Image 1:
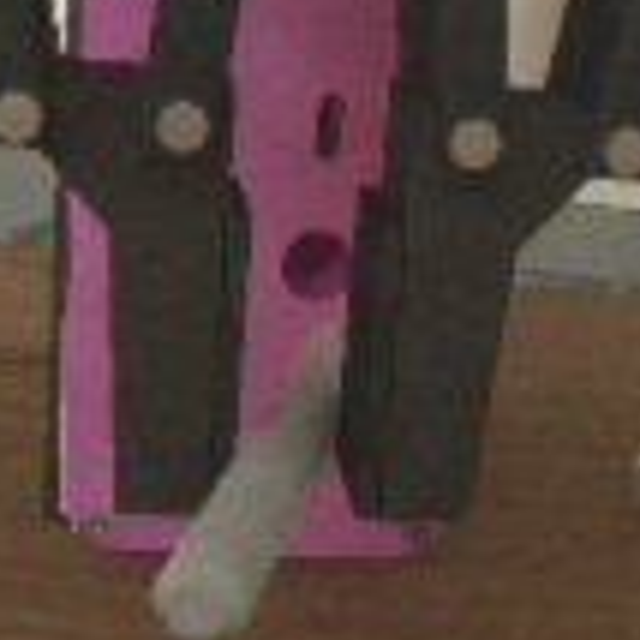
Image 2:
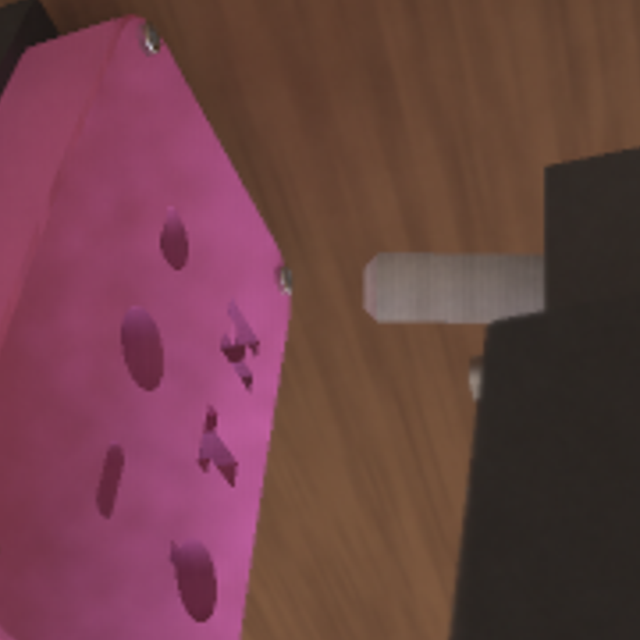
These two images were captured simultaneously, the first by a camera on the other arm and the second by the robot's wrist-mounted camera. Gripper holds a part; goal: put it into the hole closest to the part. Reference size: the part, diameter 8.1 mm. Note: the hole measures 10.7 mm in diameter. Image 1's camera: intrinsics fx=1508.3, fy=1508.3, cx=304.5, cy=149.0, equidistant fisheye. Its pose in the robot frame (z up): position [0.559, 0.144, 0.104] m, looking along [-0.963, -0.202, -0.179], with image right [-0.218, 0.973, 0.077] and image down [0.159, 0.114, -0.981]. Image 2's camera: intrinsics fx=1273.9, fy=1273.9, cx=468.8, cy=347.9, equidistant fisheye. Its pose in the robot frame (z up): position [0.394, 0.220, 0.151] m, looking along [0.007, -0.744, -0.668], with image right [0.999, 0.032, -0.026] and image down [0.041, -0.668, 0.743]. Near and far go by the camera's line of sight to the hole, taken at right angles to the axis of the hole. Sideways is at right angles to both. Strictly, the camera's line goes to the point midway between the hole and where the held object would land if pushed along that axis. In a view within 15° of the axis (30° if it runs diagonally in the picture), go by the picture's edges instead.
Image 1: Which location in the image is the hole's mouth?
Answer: (318, 265)
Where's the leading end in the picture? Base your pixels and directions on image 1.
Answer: (345, 345)
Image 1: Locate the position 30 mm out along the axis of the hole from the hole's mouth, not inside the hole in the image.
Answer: (346, 329)
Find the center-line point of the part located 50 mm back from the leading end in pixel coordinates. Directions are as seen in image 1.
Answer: (251, 512)
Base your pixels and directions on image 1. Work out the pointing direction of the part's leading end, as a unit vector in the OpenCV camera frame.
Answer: [0.20, -0.19, 0.96]
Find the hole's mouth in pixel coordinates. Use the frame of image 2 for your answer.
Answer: (143, 348)
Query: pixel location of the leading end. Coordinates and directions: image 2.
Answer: (365, 287)
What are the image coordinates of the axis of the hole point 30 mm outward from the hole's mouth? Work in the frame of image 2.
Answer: (369, 302)
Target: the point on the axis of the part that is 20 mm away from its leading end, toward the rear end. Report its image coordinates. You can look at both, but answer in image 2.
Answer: (537, 288)
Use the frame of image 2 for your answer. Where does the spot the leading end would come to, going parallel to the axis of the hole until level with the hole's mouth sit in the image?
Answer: (146, 333)
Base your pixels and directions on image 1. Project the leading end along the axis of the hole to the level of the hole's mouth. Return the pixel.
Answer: (317, 281)
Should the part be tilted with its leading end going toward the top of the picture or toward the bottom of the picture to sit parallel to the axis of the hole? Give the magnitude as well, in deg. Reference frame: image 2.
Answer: Down, 12°
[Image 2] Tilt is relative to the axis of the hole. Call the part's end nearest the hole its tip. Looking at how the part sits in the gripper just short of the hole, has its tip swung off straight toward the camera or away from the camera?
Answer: Its tip has swung 14° toward the camera.
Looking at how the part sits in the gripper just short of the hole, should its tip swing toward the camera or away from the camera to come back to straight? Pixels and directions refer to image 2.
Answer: Its tip should swing 14° away from the camera.
